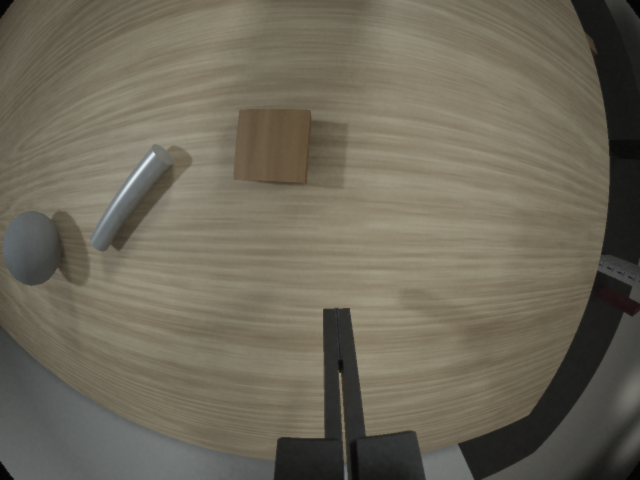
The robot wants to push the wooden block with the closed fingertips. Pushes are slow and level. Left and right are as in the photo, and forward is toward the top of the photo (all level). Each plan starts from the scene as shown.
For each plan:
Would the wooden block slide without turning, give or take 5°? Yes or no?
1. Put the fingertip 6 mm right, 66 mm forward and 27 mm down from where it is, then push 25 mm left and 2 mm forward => Yes
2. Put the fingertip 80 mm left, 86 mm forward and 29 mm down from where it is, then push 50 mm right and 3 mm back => No
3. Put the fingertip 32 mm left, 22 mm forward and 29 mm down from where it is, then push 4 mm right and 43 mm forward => Yes
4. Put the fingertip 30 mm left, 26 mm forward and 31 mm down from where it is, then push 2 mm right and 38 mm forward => Yes
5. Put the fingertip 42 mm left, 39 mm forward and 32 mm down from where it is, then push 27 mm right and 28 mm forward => No
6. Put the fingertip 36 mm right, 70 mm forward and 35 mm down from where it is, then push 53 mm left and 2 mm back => Yes
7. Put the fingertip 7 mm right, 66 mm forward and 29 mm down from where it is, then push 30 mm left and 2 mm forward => Yes
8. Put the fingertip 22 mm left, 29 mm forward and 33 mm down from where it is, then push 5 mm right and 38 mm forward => No
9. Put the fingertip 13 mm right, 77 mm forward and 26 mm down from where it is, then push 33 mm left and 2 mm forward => No
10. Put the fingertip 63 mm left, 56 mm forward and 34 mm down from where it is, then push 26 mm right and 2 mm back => No
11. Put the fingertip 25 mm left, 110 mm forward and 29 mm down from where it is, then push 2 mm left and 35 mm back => Yes
